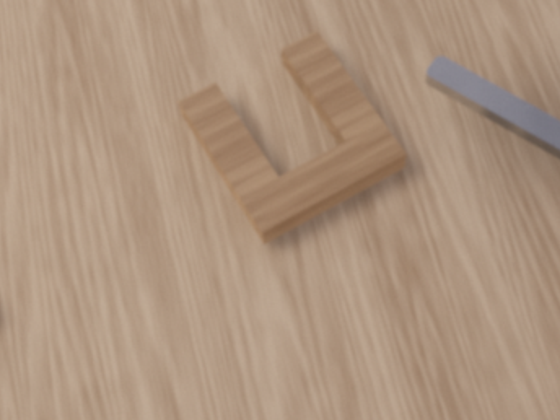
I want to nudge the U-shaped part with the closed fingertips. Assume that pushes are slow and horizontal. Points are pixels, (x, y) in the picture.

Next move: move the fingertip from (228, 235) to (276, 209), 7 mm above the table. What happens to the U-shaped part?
It slides, and turns counterclockwise by about 15° (seen from above).
